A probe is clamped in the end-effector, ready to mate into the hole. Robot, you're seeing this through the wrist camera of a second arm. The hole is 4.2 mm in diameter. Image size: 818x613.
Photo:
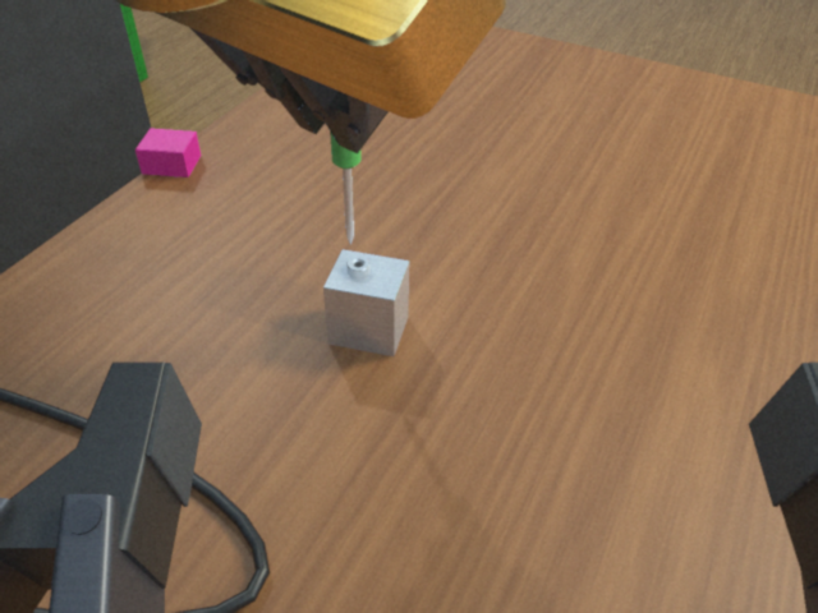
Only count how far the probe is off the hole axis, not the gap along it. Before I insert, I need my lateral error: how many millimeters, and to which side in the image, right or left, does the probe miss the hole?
3.0 mm, left
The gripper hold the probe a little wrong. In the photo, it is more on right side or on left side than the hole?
Left side
